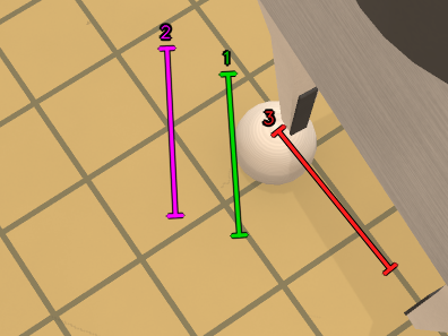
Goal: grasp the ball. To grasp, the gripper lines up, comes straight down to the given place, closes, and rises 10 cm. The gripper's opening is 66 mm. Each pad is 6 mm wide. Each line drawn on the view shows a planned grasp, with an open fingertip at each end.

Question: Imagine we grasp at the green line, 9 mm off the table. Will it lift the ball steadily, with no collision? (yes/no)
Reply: no
